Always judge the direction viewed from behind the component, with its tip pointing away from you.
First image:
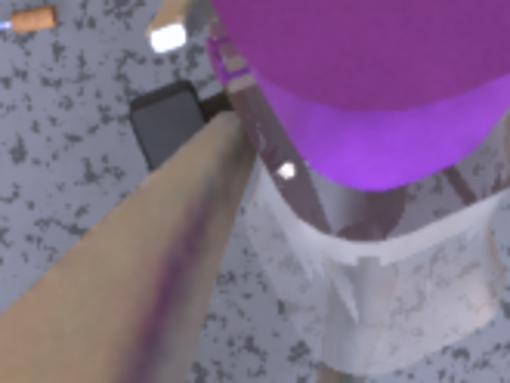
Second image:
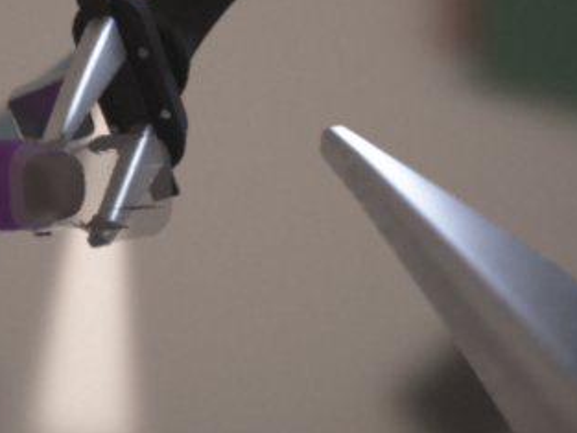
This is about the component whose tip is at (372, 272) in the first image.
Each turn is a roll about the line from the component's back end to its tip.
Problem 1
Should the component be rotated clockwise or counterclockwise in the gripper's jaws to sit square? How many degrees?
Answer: 28 degrees clockwise
